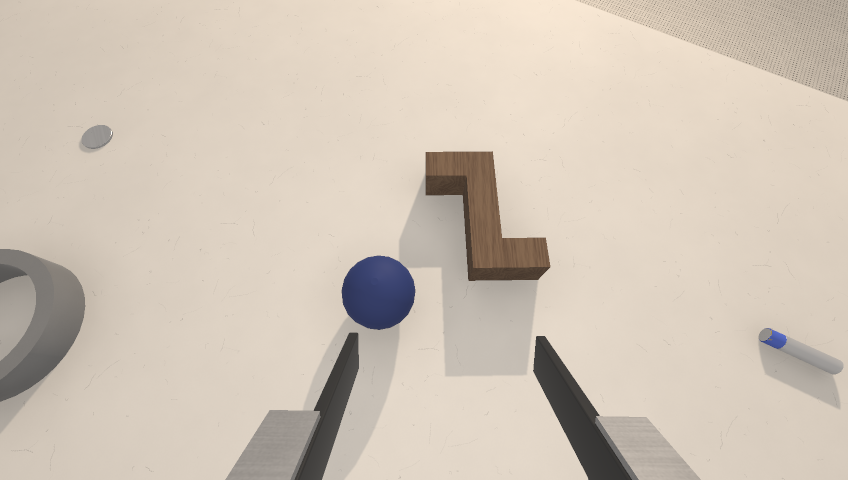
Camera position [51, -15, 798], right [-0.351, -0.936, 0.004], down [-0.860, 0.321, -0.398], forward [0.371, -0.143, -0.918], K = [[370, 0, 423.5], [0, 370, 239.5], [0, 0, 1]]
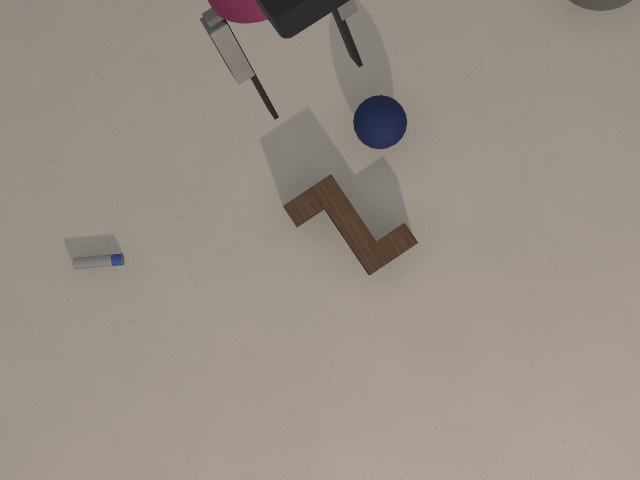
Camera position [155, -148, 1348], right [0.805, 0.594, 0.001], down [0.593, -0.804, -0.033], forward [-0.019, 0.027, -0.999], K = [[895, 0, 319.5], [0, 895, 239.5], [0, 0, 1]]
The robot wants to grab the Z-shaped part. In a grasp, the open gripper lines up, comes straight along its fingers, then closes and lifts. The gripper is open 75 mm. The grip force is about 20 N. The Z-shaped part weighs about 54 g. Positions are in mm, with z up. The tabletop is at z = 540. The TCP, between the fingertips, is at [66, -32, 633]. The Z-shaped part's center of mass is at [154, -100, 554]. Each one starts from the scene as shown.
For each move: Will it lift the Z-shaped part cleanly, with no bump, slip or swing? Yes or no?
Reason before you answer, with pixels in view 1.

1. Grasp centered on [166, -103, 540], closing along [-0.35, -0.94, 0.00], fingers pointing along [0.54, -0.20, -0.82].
Open fingertips: [427, 208] and [522, 208]
Their height above the table: 0 mm
Way in: a finger hits the table at [527, 218].
Answer: No

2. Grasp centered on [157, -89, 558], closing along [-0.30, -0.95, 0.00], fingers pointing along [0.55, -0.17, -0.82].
Open fingertips: [414, 215] and [517, 210]
Their height above the table: 18 mm
Way in: clear.
The fingers overlap it by 18 mm from their tips.
Width at the pads: 20 mm
Once gripped, the pads press on it head-on.
Weight: about 54 g
Center of mass: [480, 214]
The pads can hold that.
Answer: Yes

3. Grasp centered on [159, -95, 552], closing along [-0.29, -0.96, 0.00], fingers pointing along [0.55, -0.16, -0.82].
Open fingertips: [420, 215] and [520, 209]
Their height above the table: 12 mm
Way in: clear.
The fingers overlap it by 26 mm from their tips.
Width at the pads: 21 mm
Once gripped, the pads press on it head-on.
Weight: about 54 g
Center of mass: [480, 214]
The pads can hold that.
Answer: Yes
